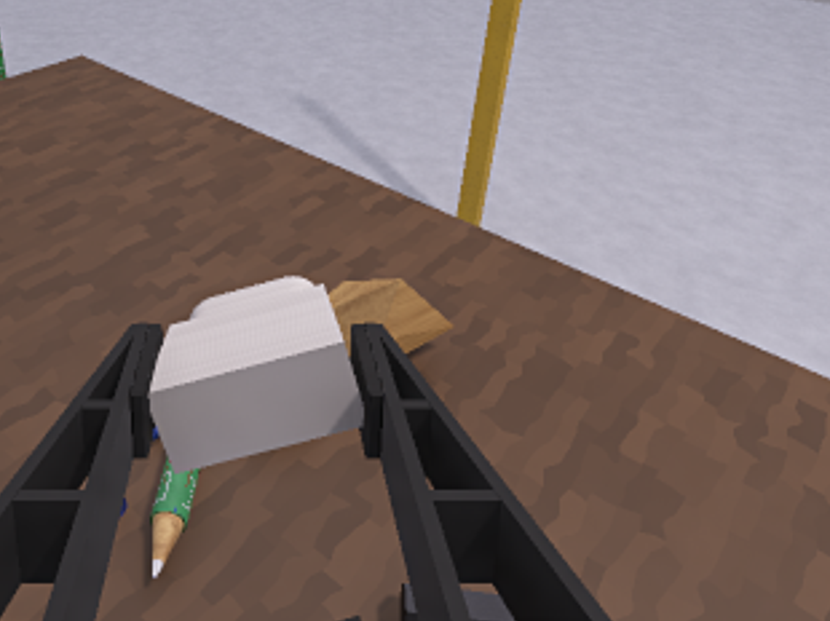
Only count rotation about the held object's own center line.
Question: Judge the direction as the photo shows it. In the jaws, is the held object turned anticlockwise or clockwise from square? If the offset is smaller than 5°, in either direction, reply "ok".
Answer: anticlockwise

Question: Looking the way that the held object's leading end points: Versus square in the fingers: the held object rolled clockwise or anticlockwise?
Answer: anticlockwise

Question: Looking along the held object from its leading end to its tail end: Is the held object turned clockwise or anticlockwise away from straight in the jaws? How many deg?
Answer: clockwise, 17°
